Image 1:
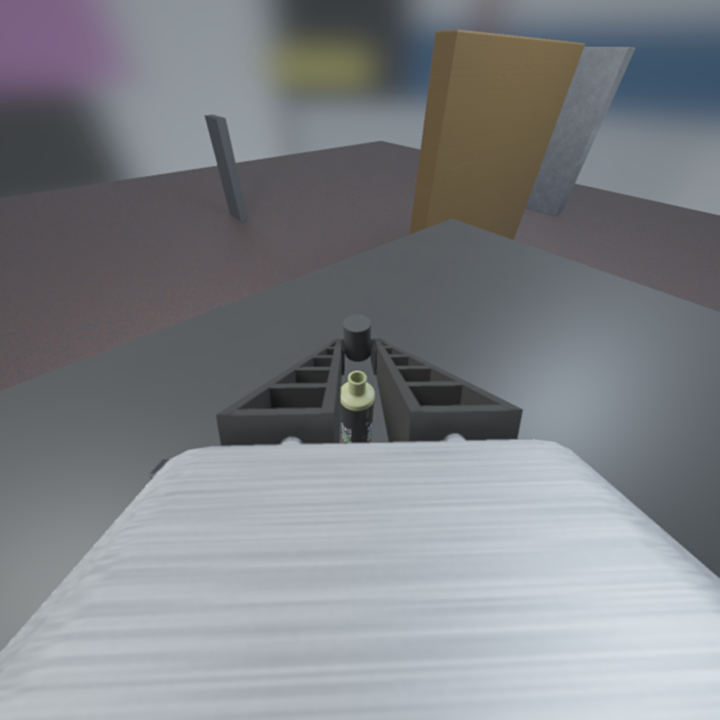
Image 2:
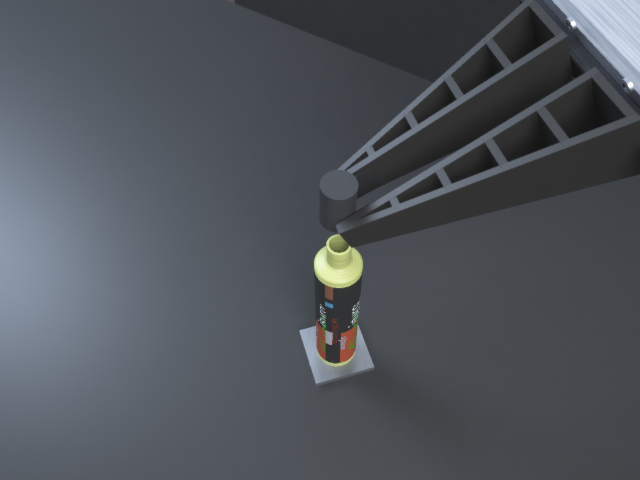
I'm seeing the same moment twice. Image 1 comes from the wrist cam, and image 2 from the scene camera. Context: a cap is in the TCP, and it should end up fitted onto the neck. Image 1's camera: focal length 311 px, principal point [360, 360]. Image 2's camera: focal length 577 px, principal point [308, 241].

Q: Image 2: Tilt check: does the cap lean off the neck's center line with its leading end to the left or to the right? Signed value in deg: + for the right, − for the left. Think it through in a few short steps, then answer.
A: Leading end at [336, 218]
20 mm back along its center line: [338, 186]
If it were straight, that would be at [337, 184]
The difference has a component of 1.2 px to the right
At about 2.76 px/mm, that's 1.2 / 2.76 = 0.4 mm
Its upper end leans asin(0.4 / 20) = 1° that way, so its leading end points to the left
So: -1
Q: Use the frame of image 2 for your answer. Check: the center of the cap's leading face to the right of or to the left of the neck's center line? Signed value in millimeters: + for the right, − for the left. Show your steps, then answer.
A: Leading end at [336, 218], neck at [339, 244]
Gap along the axis ≈ 17.9 mm
Pushed straight on, it lands at [336, 244]
Its miss has a component of 2.7 px to the left
Scale that way ≈ 2.4 px/mm
Offset = 2.7 / 2.4 = 1.1 mm
So: -1.1
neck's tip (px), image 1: [357, 377]
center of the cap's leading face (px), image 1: [358, 353]
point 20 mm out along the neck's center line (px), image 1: [357, 351]
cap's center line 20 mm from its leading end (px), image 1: [356, 324]
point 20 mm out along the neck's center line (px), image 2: [339, 214]
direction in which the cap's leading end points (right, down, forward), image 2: [0.01, 0.55, 0.84]
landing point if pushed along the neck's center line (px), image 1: [357, 375]
